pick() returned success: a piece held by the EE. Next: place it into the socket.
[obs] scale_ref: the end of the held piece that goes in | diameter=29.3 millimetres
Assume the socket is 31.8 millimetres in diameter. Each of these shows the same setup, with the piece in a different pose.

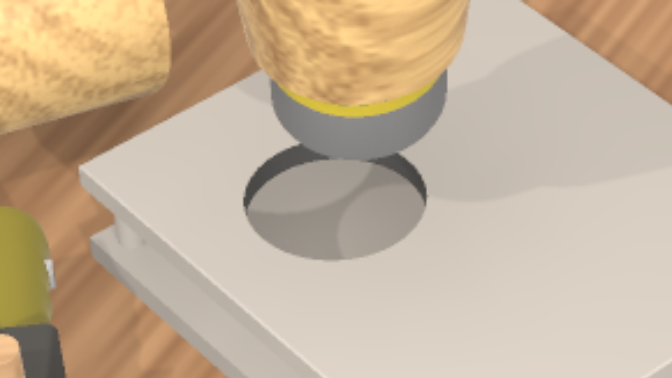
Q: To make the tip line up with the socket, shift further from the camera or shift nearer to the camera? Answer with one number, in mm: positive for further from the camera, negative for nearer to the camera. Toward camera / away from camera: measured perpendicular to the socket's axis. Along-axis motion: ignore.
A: -2.2

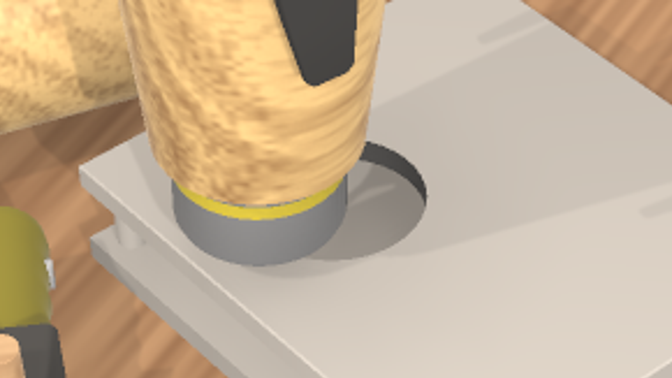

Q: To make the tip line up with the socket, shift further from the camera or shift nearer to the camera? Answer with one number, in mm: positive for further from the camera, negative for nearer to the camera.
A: 7.9

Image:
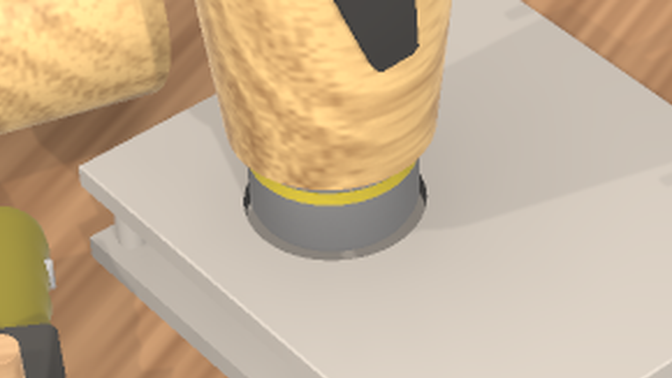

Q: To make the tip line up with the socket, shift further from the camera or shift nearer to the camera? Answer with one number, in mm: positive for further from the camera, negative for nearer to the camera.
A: -0.1

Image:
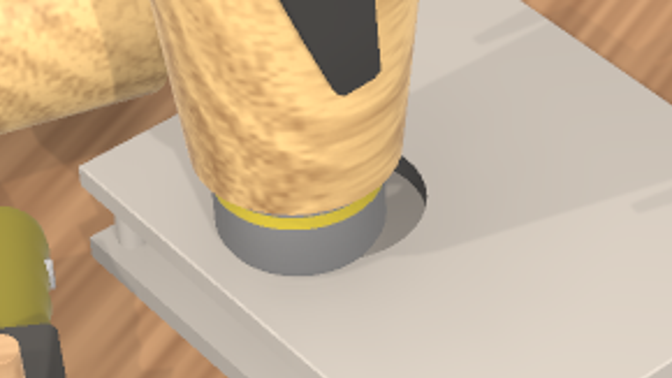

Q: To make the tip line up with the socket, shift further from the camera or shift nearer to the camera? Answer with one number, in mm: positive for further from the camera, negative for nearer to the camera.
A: 6.2

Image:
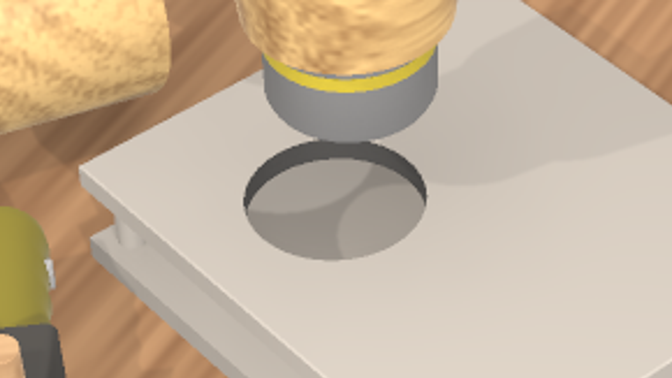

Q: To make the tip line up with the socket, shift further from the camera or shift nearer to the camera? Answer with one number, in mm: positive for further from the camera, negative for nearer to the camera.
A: -5.8

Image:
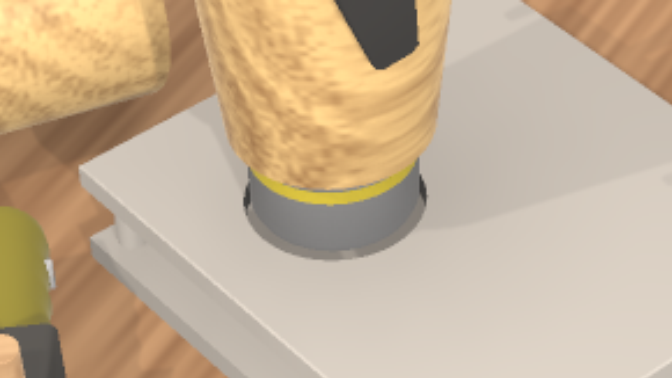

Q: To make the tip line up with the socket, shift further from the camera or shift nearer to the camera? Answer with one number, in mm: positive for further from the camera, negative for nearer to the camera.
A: 0.0

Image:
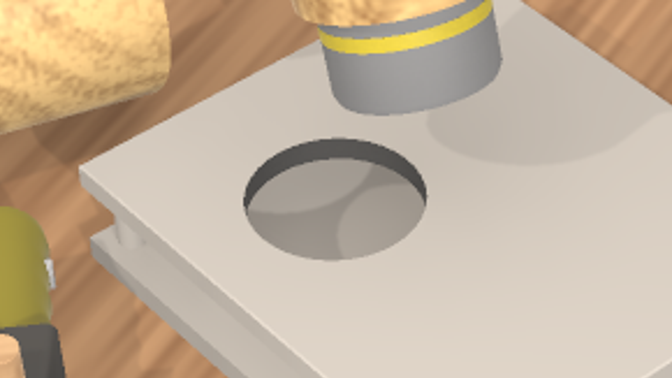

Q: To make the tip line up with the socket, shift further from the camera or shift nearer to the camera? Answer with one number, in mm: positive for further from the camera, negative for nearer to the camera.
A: -7.7

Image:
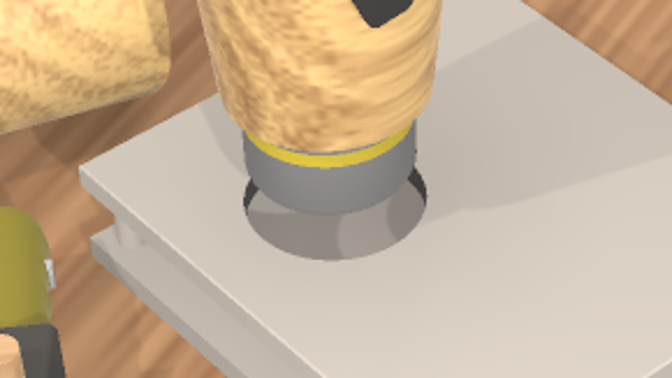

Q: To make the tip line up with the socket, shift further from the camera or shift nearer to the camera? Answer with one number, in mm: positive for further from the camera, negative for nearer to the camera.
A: -0.9
